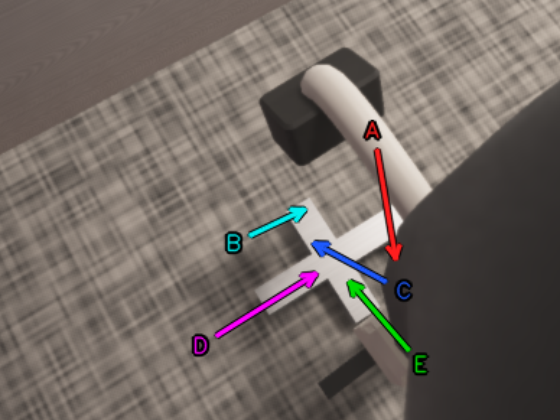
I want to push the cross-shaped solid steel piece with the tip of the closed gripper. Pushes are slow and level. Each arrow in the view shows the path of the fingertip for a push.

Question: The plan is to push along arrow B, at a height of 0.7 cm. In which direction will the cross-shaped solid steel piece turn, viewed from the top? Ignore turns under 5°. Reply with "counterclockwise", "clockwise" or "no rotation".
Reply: clockwise
